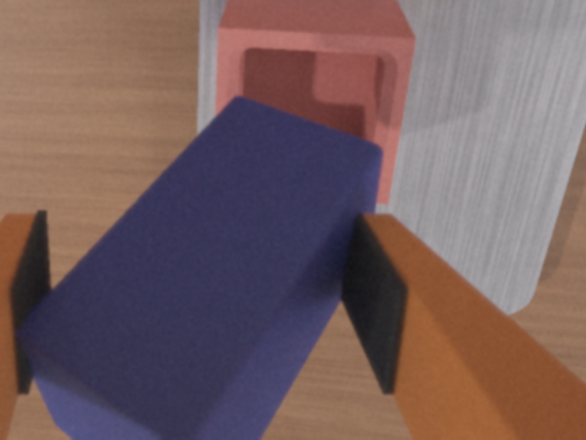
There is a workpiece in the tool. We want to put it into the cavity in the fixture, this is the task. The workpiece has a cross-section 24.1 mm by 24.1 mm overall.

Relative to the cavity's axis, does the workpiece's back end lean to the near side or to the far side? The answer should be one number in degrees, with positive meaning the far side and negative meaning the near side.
14
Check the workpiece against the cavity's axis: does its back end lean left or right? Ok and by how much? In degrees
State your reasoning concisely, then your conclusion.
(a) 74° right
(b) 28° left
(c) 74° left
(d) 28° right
Tip at (302, 174)
30 mm back along its center line: (195, 319)
If it were straight, that would be at (304, 310)
The difference has a component of 114.2 px left
At about 8.18 px/mm, that's 114.2 / 8.18 = 14.0 mm
Its back end leans asin(14.0 / 30) = 28° that way, so its tip points right
Answer: b
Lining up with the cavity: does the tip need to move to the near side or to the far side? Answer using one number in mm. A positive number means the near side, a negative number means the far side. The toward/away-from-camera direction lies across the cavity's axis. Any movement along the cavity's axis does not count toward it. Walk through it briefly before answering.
Tip at (302, 174), cavity at (305, 119)
Gap along the axis ≈ 23.4 mm
Pushed straight in, it lands at (300, 110)
Its miss has a component of 9.0 px to the near side
Scale that way ≈ 4.73 px/mm
Offset = 9.0 / 4.73 = 1.9 mm
Answer: -1.9
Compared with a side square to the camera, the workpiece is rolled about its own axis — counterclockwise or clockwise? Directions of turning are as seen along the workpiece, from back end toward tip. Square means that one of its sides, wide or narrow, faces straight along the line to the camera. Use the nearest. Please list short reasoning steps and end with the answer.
Across its tip, its midline runs from (236, 148) to (376, 204)
Square to the camera, that would run from (239, 129) to (367, 222)
So it's rolled about 23° counterclockwise
Answer: Counterclockwise
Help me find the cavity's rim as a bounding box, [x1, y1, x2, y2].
[233, 50, 388, 184]
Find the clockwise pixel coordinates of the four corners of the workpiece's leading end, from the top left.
(233, 92), (385, 145), (369, 255), (238, 197)
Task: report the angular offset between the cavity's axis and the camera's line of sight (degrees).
26°
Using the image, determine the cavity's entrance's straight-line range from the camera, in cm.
12.6 cm
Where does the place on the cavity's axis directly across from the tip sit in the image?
(308, 185)
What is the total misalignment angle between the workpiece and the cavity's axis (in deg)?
31°
